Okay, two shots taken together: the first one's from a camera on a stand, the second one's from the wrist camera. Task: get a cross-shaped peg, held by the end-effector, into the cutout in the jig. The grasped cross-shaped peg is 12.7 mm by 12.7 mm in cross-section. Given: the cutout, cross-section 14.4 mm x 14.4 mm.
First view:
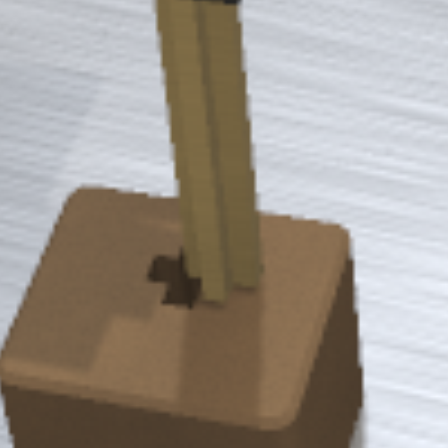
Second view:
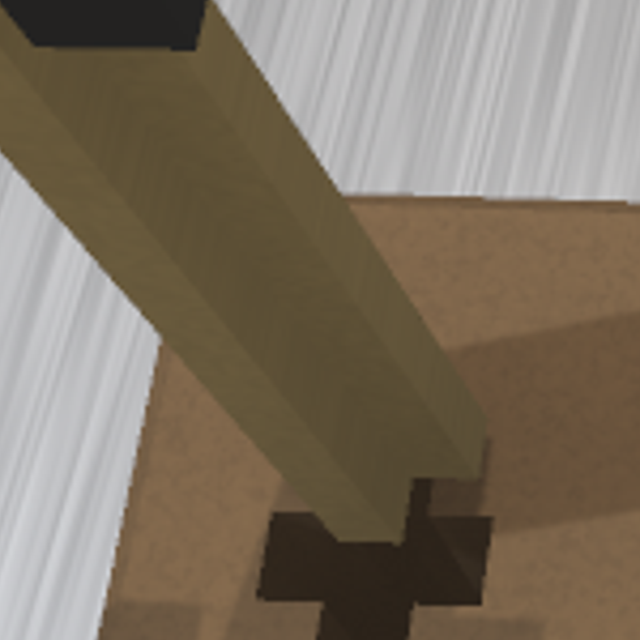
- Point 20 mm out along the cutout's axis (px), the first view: [177, 198]
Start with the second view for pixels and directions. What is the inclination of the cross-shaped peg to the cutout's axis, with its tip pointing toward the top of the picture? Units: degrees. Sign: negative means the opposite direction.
-0.2
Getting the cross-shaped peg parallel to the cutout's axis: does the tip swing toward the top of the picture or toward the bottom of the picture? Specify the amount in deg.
0.2° up
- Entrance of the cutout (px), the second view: [375, 558]
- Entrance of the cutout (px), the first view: [189, 273]
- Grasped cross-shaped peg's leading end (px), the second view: [387, 446]
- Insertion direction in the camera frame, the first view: [0.04, 0.76, 0.65]
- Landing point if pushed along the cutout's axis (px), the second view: [392, 455]
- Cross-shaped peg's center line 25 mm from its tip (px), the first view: [215, 173]
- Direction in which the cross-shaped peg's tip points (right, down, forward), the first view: [0.03, 0.79, 0.62]
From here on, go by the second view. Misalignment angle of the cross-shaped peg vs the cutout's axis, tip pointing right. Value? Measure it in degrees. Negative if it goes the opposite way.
+2.6
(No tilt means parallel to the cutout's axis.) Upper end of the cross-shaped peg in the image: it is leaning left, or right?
left
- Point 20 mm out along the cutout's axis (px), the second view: [304, 458]
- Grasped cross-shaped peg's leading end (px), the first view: [225, 273]
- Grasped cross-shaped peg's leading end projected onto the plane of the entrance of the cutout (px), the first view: [226, 279]
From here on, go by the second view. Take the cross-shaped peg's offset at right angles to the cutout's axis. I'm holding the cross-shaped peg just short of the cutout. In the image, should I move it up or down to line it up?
down
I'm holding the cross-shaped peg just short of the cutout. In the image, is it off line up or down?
up
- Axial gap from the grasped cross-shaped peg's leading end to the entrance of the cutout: 1.8 mm
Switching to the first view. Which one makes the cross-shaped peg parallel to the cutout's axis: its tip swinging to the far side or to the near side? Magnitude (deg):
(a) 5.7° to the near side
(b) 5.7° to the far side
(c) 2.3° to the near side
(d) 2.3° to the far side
d
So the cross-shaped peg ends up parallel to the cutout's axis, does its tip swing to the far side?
Yes
